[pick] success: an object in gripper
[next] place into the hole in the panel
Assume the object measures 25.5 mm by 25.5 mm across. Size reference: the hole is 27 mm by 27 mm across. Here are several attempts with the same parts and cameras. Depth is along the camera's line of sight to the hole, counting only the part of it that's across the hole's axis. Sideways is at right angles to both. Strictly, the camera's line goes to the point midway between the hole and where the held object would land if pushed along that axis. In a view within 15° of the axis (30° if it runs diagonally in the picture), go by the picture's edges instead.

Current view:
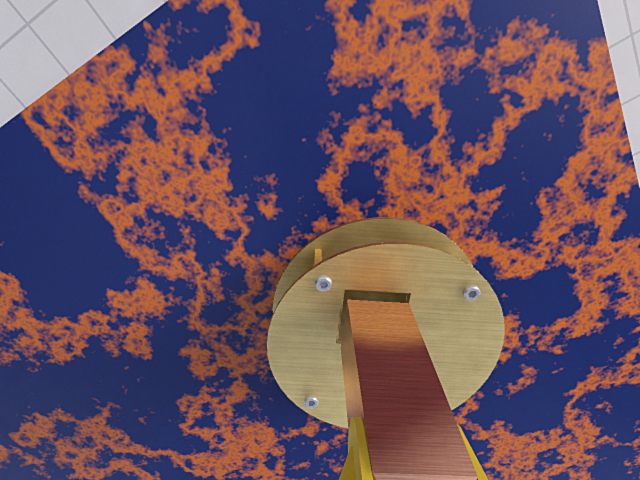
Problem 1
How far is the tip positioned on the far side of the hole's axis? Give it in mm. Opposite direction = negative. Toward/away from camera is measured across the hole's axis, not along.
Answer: 0.1

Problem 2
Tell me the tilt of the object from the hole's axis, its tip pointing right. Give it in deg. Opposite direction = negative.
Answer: 0

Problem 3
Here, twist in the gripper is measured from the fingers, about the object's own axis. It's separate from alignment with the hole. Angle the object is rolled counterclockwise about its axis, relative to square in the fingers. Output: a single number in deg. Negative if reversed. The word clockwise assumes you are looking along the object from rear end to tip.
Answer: 0

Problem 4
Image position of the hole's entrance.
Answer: (372, 319)

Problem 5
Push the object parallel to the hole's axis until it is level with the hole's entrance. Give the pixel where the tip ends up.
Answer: (372, 319)

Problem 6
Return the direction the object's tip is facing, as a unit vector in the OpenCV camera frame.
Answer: [-0.02, -0.43, 0.90]

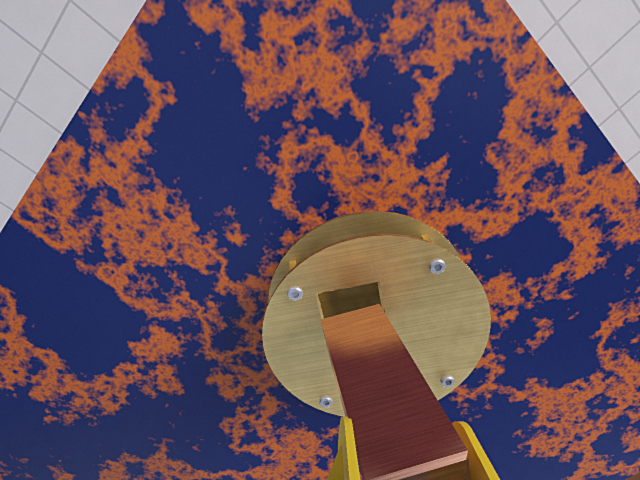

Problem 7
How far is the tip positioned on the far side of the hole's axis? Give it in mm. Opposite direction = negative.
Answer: 2.4

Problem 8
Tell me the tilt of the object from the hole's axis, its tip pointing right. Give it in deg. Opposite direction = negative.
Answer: -8

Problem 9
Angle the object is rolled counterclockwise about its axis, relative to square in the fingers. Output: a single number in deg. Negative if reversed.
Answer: 17

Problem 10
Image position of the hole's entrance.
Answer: (352, 313)

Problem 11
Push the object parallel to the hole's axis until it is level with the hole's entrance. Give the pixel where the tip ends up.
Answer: (351, 318)

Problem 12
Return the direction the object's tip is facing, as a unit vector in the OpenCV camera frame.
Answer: [-0.15, -0.33, 0.93]

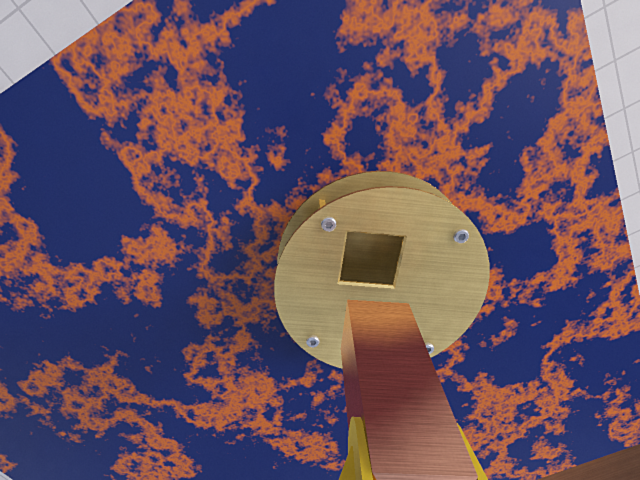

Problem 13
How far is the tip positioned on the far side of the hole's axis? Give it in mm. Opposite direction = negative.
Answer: 13.9

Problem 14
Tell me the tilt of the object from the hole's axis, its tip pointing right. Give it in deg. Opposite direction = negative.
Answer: 1

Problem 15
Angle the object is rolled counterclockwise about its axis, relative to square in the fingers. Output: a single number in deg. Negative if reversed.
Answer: 0

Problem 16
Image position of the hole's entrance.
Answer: (371, 260)

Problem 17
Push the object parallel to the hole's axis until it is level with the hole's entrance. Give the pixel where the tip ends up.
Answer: (363, 288)

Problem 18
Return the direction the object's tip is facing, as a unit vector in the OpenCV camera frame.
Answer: [-0.02, -0.42, 0.91]

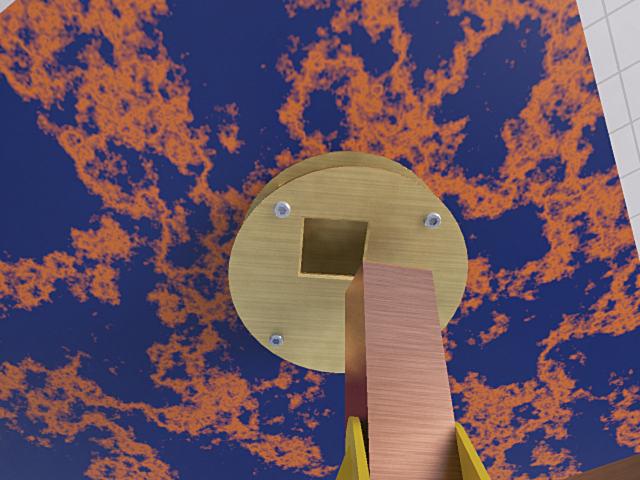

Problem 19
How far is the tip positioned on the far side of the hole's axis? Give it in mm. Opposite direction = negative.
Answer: 6.3

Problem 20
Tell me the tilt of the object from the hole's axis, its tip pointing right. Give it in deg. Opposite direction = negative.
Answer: 10

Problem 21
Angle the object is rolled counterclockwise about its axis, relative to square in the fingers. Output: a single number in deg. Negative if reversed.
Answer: -6

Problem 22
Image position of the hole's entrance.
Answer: (333, 249)

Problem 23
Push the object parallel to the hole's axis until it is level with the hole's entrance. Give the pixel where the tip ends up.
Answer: (376, 253)

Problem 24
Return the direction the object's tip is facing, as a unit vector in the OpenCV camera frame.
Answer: [0.04, -0.82, 0.57]

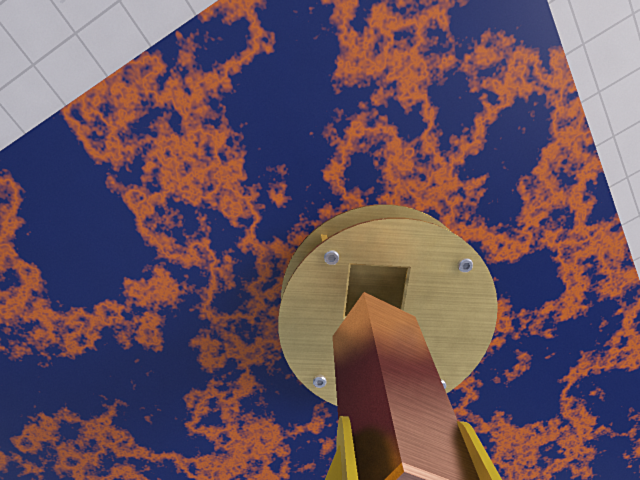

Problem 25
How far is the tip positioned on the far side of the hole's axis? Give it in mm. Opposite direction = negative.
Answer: 3.0

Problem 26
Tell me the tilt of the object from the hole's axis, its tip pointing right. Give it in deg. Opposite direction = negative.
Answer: 4

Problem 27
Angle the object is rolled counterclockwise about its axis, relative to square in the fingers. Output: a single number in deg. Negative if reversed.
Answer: -24

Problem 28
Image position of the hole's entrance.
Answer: (376, 293)

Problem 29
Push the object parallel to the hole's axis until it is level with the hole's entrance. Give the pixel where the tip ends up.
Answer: (365, 303)

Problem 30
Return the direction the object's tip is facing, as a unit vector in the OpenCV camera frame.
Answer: [-0.02, -0.42, 0.91]

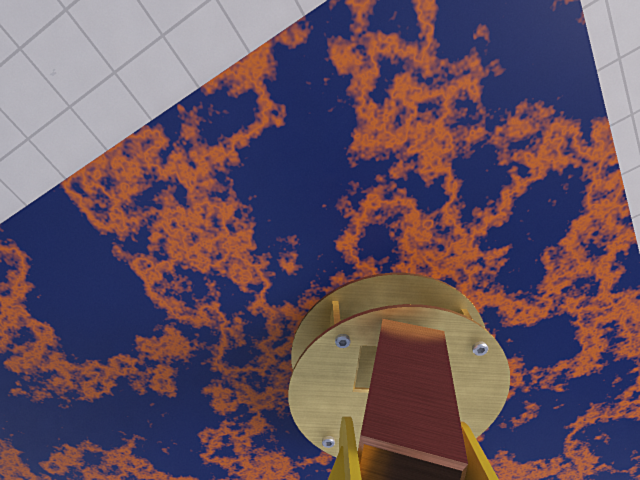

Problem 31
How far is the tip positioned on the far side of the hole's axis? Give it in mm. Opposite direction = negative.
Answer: -15.2

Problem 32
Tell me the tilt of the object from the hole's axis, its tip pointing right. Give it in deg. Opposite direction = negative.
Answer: 10

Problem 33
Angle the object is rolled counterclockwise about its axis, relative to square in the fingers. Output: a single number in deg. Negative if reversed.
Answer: -2

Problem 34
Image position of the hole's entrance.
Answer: (387, 371)

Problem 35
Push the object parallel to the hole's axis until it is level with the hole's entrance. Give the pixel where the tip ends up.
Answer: (405, 341)

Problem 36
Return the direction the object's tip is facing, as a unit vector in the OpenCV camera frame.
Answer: [0.24, -0.20, 0.95]

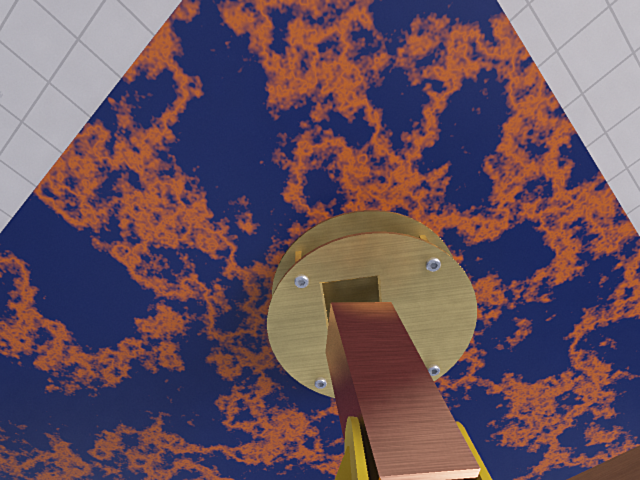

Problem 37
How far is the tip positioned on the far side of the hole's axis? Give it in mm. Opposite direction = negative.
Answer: -6.9

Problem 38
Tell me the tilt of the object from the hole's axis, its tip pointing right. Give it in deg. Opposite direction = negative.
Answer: -7

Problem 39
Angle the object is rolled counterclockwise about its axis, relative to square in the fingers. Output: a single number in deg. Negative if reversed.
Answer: 0

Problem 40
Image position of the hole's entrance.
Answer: (352, 303)

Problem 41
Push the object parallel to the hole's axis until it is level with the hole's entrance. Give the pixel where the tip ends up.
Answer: (351, 292)

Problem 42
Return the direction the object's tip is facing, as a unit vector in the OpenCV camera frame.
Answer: [-0.13, -0.42, 0.90]

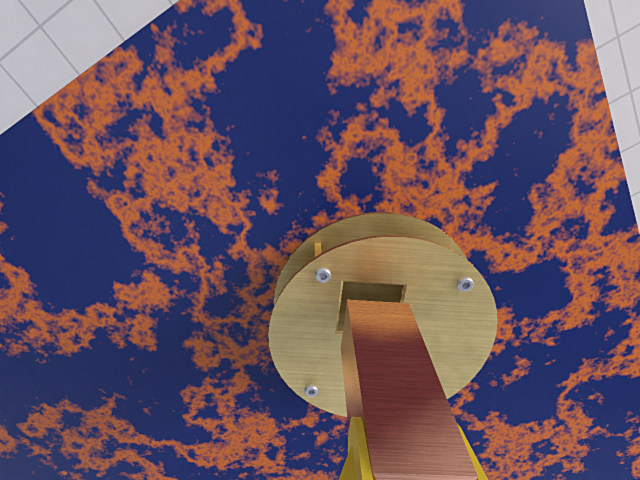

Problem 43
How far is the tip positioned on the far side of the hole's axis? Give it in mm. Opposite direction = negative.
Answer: 0.0

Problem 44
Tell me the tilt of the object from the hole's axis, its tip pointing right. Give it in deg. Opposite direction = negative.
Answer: 0

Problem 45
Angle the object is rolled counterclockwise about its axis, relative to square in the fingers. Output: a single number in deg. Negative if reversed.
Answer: 0

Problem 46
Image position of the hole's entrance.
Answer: (369, 309)

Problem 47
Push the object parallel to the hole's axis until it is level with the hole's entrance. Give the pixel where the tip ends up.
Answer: (369, 309)

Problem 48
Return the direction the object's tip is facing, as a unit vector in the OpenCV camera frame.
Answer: [-0.02, -0.42, 0.91]
